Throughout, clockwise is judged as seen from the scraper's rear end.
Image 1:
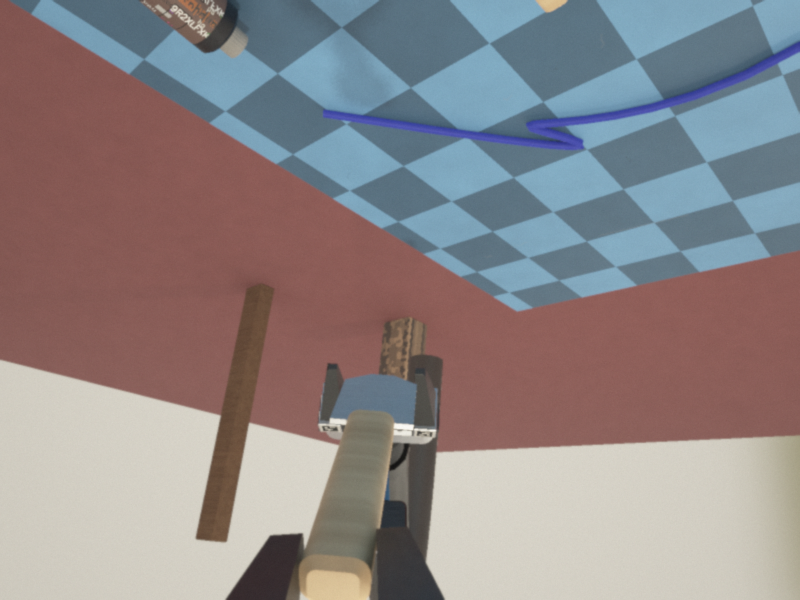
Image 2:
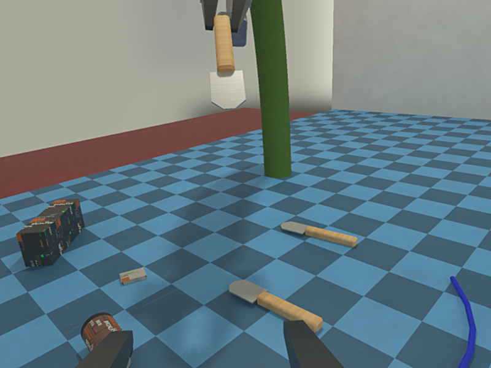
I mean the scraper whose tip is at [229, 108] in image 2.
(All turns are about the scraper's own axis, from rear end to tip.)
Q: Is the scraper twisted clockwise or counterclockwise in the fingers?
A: clockwise
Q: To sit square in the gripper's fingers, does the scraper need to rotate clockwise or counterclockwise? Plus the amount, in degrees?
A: counterclockwise, 5 deg
